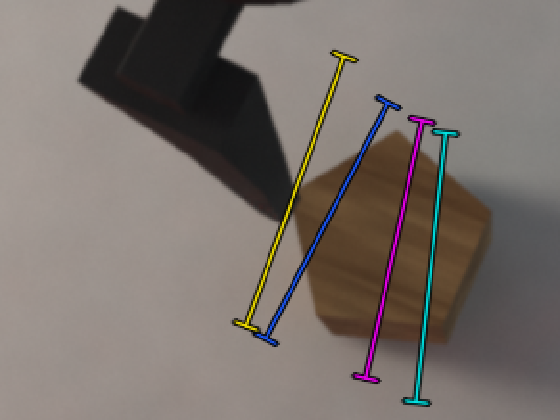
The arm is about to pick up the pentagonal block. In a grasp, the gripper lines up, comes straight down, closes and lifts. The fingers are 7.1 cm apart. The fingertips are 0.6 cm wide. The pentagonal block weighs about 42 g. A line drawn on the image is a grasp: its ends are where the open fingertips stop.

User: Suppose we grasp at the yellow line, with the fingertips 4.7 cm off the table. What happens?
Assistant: The fingers miss it, and close on air.
